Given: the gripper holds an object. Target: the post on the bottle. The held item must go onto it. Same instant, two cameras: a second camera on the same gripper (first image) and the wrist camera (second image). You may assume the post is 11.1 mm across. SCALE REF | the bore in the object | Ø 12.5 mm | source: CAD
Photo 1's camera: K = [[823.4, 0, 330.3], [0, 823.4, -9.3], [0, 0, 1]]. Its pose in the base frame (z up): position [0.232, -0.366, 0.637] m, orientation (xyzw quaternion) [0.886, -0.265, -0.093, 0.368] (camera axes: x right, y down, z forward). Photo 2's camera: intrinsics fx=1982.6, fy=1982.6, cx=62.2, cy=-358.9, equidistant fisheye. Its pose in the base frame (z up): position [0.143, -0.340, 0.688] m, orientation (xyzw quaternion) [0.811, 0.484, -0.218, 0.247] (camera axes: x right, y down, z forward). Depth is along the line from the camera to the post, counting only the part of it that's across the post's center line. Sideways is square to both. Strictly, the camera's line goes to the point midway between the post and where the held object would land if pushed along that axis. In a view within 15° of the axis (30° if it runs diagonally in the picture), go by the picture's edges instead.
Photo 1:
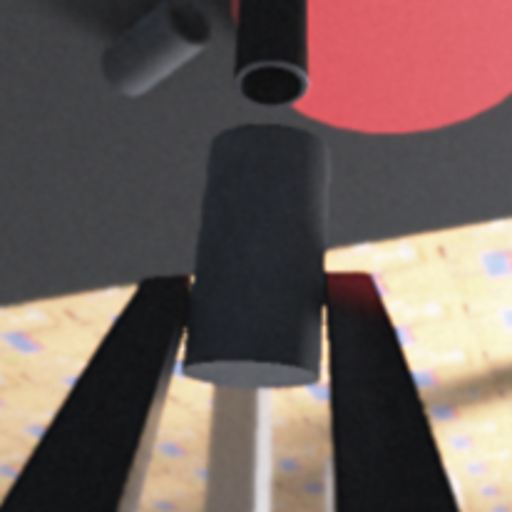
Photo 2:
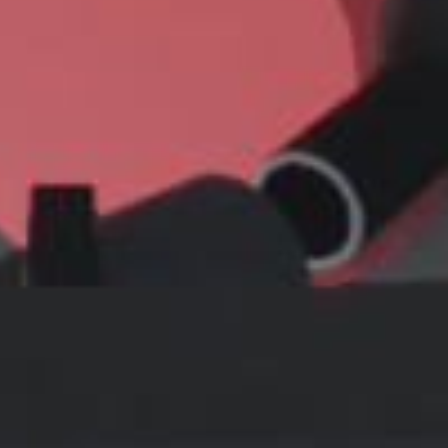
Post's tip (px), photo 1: x=271, y=86
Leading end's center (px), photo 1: x=269, y=149
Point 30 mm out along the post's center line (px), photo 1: x=265, y=282
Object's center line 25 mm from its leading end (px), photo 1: x=254, y=344
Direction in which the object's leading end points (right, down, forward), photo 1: [0.03, -0.82, 0.58]
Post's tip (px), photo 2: x=304, y=211
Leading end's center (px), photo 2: x=235, y=269
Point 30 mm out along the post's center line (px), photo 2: x=94, y=379
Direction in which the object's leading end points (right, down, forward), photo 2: [0.72, -0.10, 0.68]
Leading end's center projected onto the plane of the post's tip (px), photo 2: x=306, y=212
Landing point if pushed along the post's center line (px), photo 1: x=271, y=85
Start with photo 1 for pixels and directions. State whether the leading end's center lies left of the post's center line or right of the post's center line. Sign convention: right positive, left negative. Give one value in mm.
0
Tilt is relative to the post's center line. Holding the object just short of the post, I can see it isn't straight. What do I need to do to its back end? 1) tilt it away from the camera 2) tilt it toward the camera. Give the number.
2
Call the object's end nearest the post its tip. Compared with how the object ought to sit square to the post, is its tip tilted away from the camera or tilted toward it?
Toward it
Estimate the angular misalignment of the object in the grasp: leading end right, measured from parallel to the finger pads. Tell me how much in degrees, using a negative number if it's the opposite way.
+4
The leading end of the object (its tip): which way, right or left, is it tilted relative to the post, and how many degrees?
Right, 3°
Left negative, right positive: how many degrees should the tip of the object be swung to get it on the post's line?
-3°
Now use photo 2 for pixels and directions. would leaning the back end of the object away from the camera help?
no
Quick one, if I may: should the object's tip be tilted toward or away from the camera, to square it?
Away
